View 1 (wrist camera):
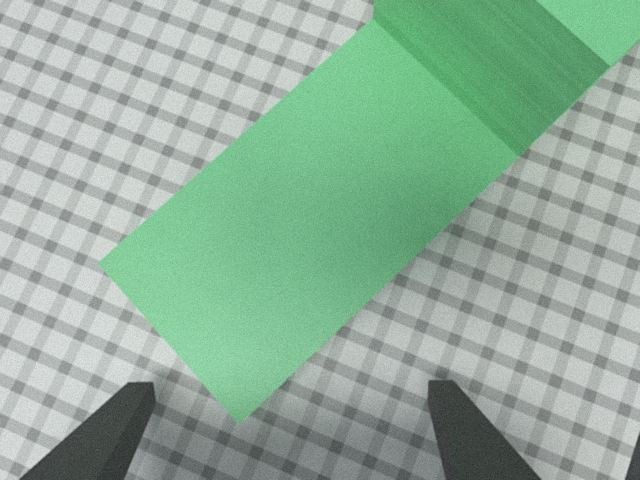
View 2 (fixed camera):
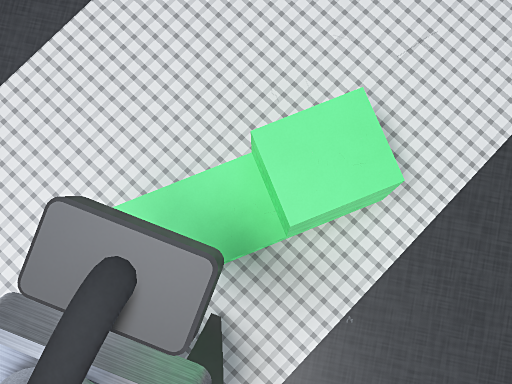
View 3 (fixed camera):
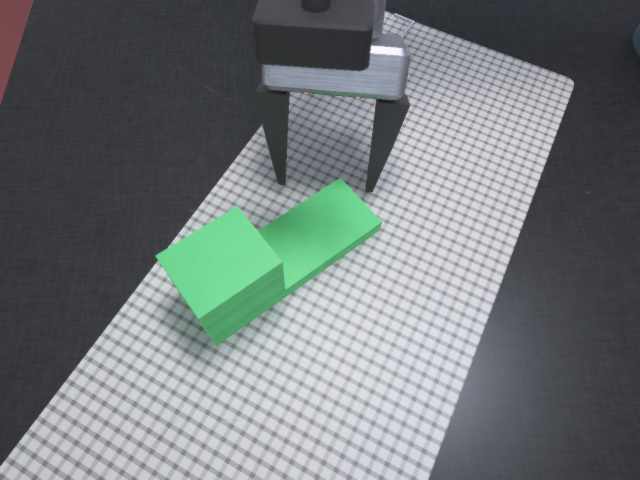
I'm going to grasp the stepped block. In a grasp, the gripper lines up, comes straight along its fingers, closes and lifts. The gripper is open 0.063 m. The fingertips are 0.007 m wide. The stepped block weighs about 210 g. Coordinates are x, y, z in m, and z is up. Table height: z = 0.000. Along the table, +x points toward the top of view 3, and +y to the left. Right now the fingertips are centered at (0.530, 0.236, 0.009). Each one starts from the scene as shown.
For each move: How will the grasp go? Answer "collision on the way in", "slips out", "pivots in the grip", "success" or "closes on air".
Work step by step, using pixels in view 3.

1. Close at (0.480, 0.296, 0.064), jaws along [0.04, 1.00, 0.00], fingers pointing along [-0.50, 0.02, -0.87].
Open fingertips: (183, 199) and (283, 205)
Their height above the table: 0.064 m
Way in: clear.
Between the pads: nothing. They close 0.005 m short of it.
Answer: closes on air

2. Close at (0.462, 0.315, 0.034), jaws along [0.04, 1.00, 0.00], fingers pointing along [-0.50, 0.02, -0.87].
Open fingertips: (162, 246) and (256, 251)
Their height above the table: 0.034 m
Way in: a finger hits the stepped block at (255, 234).
Answer: collision on the way in
